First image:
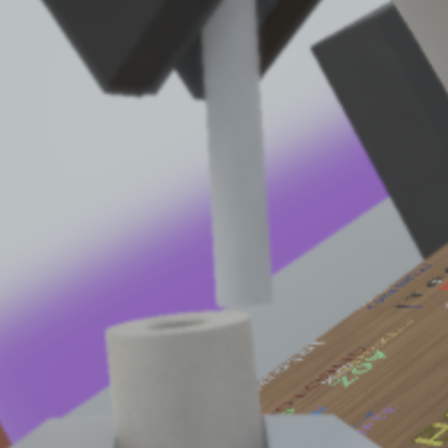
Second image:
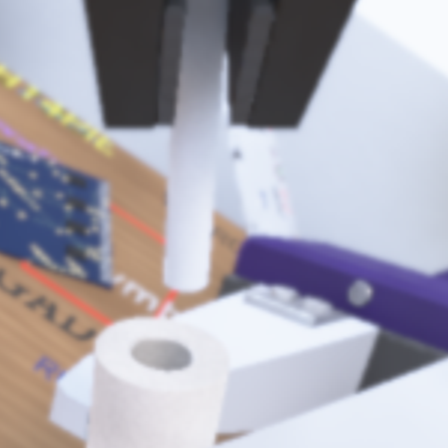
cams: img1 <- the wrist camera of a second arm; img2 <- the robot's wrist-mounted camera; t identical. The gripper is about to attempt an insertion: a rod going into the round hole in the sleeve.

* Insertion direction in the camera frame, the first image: [0.11, 0.99, -0.08]
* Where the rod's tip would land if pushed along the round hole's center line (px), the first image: (247, 330)
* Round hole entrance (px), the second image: (162, 352)
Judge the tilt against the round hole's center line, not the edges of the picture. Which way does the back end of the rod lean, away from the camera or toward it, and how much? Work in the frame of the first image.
Away from the camera, 4 degrees.
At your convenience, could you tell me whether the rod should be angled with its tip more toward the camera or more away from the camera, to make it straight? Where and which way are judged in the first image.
Away
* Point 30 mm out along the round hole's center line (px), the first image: (149, 60)
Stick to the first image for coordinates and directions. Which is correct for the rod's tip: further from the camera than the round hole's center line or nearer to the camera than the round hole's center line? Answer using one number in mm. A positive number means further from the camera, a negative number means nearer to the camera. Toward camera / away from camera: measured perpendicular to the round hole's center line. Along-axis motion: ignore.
-12
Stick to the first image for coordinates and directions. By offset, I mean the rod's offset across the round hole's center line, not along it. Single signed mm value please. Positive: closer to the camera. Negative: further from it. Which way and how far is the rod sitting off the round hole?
12
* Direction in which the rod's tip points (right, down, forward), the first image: [0.05, 0.99, -0.14]
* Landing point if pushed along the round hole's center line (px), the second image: (183, 299)
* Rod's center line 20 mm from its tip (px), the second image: (194, 124)
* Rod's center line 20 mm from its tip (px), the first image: (233, 108)
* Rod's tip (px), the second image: (185, 280)
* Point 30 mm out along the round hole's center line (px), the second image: (199, 88)
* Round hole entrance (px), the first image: (177, 322)
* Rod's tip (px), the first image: (244, 304)
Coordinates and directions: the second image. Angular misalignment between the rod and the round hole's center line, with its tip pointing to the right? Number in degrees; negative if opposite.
5
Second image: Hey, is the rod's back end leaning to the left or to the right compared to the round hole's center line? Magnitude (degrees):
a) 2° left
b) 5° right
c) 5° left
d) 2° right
c
